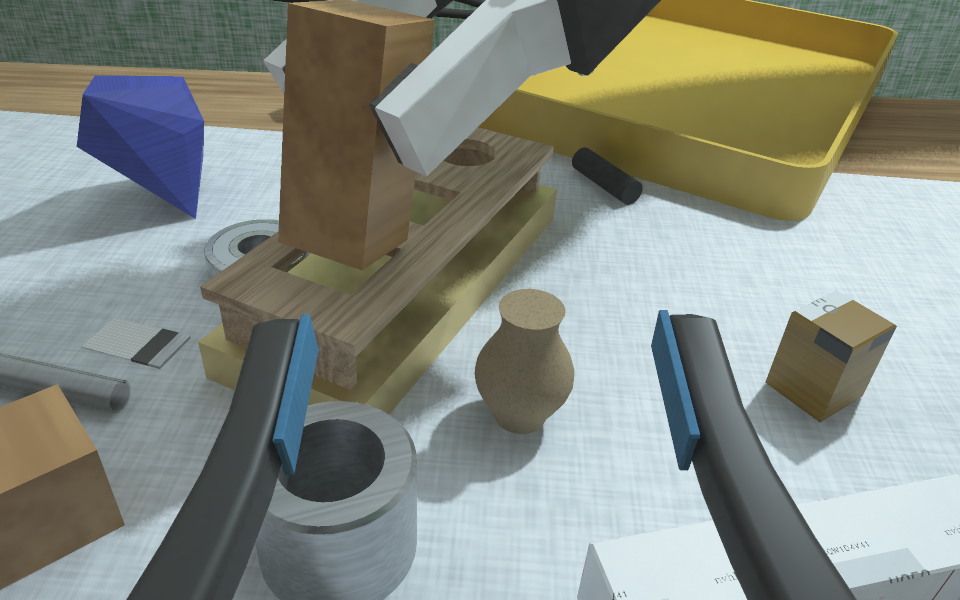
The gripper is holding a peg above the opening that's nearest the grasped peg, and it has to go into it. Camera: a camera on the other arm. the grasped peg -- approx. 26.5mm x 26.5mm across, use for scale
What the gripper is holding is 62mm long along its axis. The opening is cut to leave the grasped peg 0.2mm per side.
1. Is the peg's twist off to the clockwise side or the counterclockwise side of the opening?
counterclockwise
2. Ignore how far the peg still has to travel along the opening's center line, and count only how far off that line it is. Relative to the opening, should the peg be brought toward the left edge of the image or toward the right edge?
It should be brought toward the left edge.
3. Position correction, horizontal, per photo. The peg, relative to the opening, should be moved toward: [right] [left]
Left
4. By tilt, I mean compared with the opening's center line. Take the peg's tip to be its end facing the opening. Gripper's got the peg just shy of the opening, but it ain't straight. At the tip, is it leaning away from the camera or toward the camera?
Toward
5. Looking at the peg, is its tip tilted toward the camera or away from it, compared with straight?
toward
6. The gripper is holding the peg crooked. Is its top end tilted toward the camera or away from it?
away
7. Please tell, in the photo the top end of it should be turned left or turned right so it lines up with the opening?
left
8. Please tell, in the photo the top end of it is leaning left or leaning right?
right
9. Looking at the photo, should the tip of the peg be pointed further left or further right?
It should be pointed further right.
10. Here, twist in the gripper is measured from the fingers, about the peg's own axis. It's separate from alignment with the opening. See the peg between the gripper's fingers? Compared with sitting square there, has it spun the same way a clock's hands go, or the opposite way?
It has spun the opposite way to a clock's hands, by 20°.
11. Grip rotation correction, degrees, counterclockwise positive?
-20°
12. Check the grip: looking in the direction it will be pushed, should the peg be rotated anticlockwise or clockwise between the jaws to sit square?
It should be rotated clockwise between the jaws.
